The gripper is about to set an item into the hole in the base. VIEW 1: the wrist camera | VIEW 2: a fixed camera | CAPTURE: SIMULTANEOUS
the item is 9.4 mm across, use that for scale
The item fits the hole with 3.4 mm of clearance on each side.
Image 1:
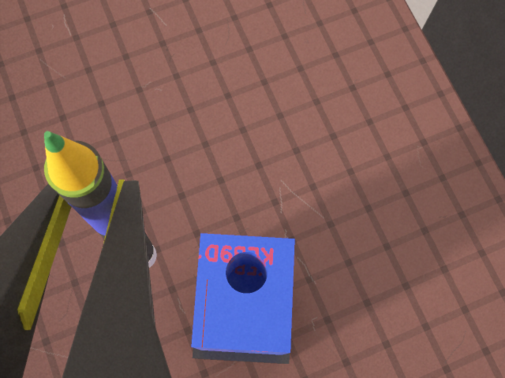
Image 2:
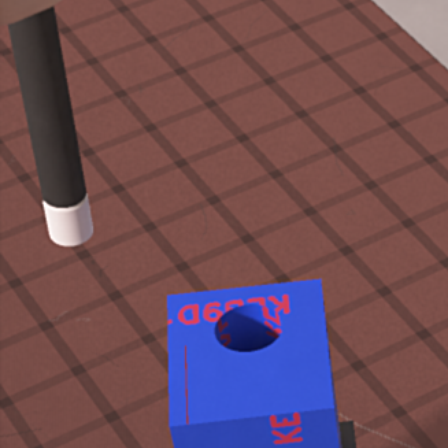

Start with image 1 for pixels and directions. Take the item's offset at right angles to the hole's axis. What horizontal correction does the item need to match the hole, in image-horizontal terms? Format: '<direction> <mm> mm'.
right 34.6 mm
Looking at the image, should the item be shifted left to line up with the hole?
No
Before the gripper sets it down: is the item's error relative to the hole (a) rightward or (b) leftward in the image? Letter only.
b
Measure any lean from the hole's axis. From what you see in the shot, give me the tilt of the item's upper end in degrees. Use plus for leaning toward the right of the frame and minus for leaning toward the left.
3°
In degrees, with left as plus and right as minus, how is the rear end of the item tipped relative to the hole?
-3°
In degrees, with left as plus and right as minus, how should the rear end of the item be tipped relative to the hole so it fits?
+3°
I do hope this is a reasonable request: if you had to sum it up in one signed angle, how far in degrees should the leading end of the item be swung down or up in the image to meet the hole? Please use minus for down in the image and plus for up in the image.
-2°
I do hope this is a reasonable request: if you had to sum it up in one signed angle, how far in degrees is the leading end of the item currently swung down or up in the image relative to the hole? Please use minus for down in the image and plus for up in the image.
+2°
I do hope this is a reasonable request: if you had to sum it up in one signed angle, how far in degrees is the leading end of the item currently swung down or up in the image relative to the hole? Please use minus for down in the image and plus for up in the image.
+2°
